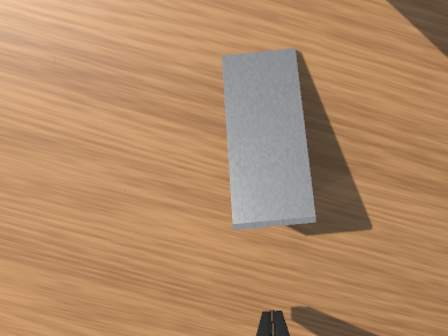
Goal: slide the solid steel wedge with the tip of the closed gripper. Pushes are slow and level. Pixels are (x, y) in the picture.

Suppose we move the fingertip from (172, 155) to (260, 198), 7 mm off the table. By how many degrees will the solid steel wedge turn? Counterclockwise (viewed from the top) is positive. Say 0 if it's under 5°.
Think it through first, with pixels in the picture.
In the picture, it goes mostly right.
The center of mass is at (268, 153).
The push's line passes below the center of mass.
Pushing right, below the center of mass, turns it counterclockwise.
Answer: 28
